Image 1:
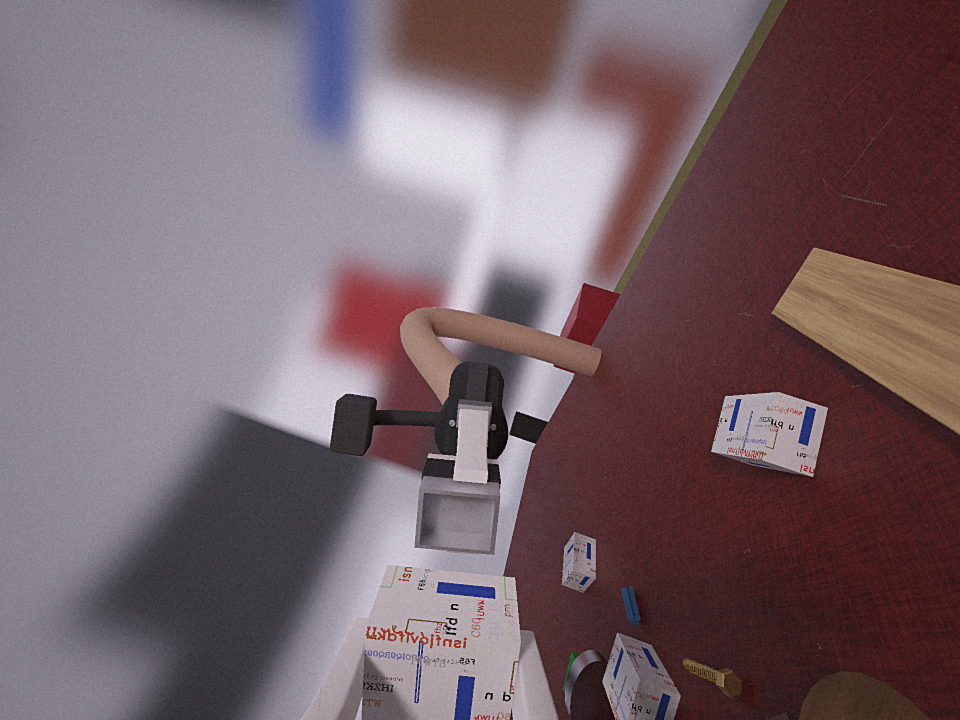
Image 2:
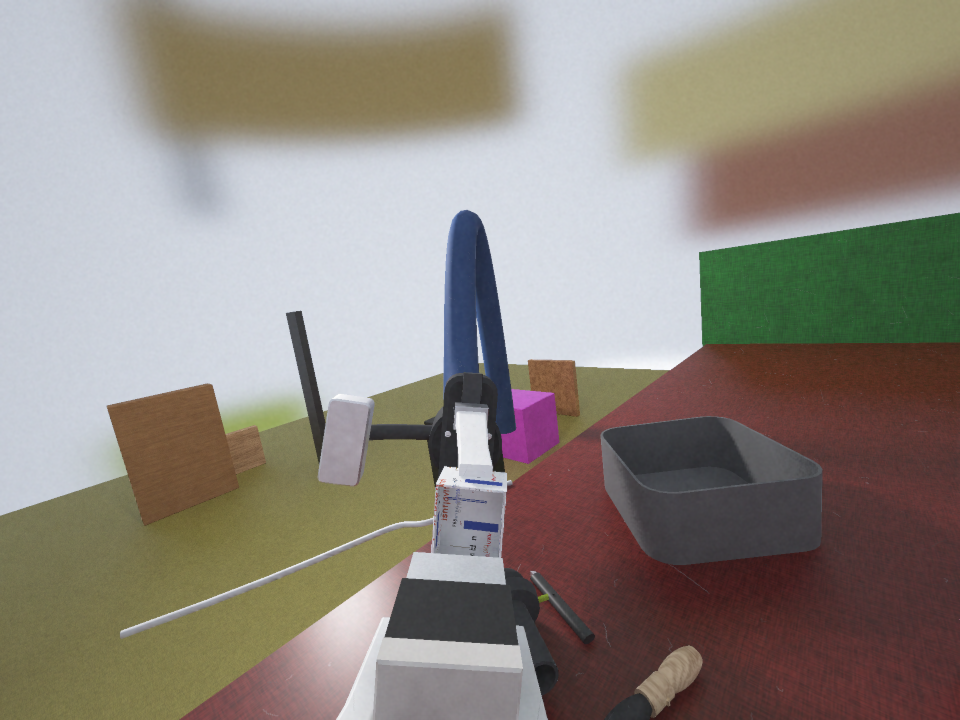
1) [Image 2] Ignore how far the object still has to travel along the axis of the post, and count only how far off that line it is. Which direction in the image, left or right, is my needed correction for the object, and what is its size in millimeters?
Left, 3.7 mm

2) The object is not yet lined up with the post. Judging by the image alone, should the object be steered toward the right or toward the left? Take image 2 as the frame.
Toward the left

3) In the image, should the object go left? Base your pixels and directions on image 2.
Yes

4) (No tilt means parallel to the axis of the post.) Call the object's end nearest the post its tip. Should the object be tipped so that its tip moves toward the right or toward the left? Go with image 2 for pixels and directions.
Its tip should move toward the right.

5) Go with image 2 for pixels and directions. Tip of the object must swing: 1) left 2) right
2

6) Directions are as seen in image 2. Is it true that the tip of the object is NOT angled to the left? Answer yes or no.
no
